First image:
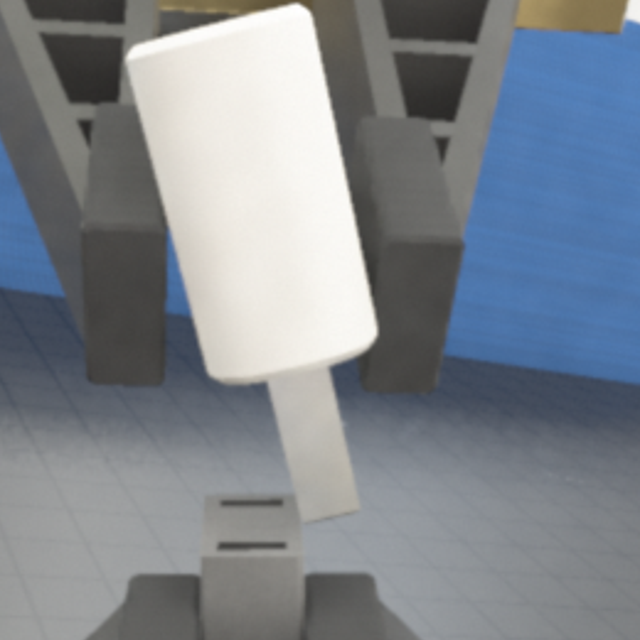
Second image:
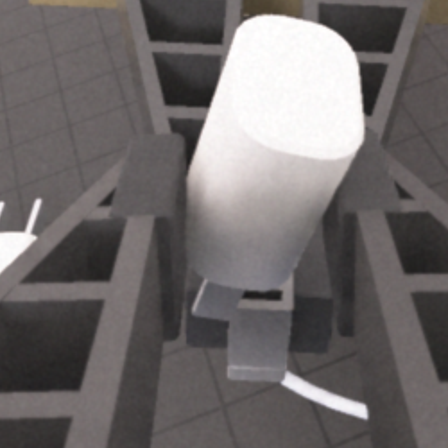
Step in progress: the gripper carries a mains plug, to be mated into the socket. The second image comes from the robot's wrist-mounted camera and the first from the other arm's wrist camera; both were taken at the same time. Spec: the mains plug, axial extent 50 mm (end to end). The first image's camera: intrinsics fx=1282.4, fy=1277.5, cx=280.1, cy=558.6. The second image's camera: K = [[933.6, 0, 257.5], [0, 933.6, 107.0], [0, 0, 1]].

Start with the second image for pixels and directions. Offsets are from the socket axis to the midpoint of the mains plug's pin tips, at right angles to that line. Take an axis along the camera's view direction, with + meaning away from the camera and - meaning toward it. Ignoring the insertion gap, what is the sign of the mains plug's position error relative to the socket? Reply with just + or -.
-

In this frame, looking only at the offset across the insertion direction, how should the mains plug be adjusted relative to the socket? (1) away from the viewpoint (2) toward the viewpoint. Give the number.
1

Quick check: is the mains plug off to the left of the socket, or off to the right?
It's off to the left.

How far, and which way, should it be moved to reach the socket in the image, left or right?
8 mm right

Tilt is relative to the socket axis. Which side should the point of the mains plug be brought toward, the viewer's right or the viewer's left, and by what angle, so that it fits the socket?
The viewer's right, 13.4°
